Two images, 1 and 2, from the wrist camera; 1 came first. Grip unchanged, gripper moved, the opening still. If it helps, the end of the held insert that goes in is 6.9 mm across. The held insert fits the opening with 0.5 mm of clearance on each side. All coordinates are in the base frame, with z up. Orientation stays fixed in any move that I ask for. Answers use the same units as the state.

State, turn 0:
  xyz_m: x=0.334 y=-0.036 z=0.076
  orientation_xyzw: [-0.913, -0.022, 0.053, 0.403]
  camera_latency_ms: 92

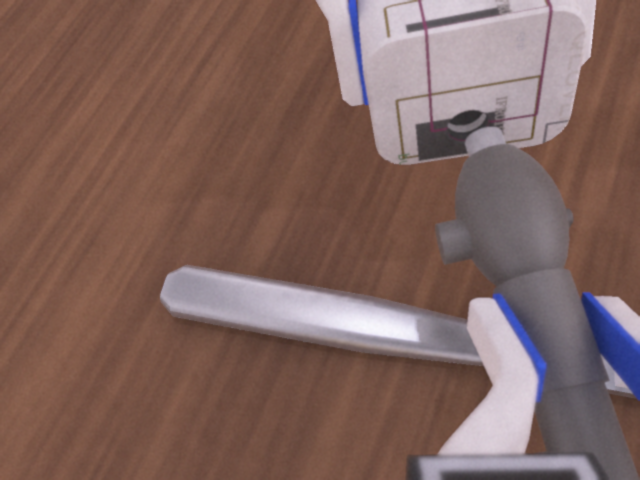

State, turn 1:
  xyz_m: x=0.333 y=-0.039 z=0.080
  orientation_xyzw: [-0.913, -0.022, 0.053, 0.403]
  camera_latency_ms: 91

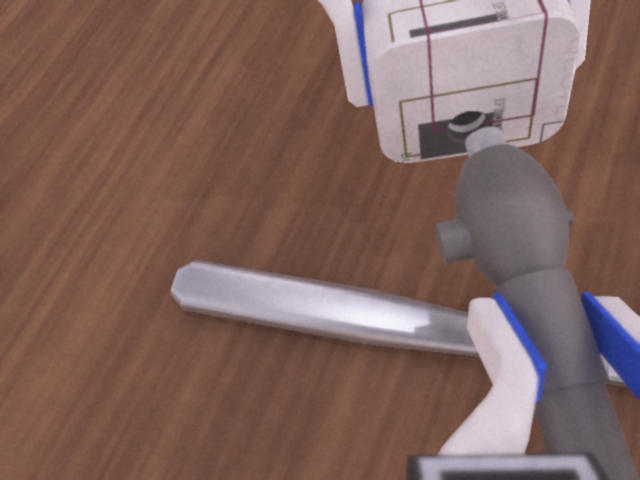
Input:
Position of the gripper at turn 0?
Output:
x=0.334 y=-0.036 z=0.076
